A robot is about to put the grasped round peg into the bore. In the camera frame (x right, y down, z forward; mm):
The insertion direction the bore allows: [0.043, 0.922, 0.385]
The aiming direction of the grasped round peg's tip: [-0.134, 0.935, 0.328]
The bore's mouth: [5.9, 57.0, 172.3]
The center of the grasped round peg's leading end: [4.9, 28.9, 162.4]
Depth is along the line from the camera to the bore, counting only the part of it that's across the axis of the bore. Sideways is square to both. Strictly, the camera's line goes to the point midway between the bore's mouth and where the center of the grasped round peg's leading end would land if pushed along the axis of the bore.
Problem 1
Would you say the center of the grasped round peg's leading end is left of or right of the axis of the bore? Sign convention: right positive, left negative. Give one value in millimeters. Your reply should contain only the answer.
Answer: 0
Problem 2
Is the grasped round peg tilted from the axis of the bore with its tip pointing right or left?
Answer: Left
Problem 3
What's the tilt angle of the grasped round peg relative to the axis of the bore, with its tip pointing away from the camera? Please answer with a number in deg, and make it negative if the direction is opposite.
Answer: -3
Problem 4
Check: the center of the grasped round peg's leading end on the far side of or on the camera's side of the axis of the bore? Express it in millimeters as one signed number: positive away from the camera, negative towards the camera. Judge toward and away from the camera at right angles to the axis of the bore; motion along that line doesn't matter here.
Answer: 2
